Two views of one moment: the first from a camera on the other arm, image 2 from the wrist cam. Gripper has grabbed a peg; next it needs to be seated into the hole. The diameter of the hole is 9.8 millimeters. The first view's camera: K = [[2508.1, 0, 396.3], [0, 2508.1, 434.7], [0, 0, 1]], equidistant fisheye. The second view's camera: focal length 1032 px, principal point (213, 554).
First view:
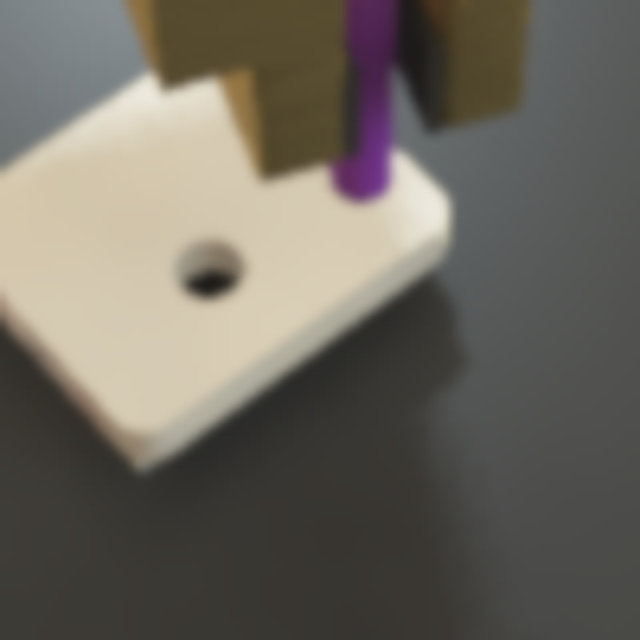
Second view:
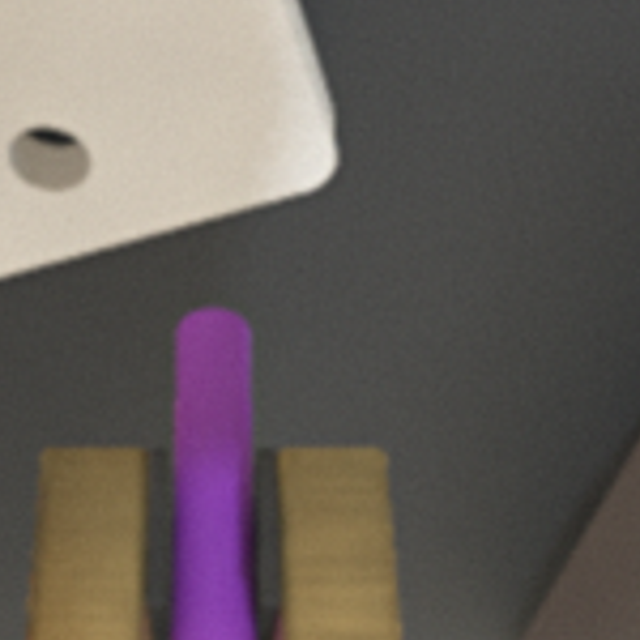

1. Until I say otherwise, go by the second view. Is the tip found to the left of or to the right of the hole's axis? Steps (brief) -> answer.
Tip at (213, 333), hole at (49, 160)
Gap along the axis ≈ 20.7 mm
Pushed straight in, it lands at (213, 200)
Its miss has a component of 165.2 px right
Scale that way ≈ 8.31 px/mm
Offset = 165.2 / 8.31 = 19.9 mm
Answer: Right
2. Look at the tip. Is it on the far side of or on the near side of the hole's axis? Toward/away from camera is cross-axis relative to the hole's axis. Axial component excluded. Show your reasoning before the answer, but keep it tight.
The second view: tip at (213, 333), hole at (49, 160)
The first view: tip at (360, 177), hole at (209, 269)
Let g be the gap along the axis, d the offset away from the second view's camera, and s the offset to the right in the second view
s ≈ 19.9 mm
In the second view it looks 15.5 mm out along the axis: 0.68 g + 0.73 d - 0.08 s = 15.5
In the first view it looks 9.7 mm out along the axis: 0.54 g - 0.83 d + 0.1 s = 9.7
Solving: g = 20.7 mm, d = 4.2 mm
Answer: Far side
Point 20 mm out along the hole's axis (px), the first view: (200, 184)
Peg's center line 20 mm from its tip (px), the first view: (360, 82)
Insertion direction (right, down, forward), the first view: [-0.01, 0.48, 0.88]
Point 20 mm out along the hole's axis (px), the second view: (36, 291)
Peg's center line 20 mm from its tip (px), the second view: (213, 483)
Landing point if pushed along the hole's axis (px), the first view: (360, 265)
